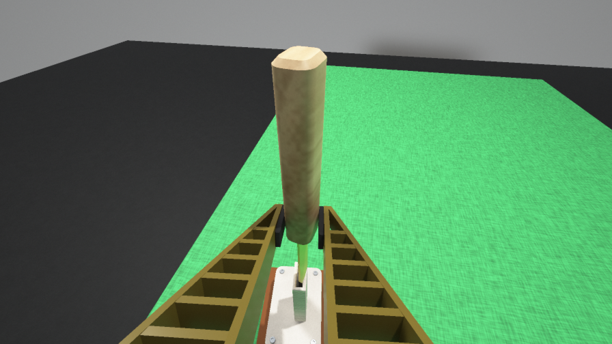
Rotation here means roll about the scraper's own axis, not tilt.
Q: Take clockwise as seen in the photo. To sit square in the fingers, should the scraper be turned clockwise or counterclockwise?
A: counterclockwise
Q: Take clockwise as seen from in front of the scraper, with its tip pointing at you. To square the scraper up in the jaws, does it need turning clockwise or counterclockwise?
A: clockwise
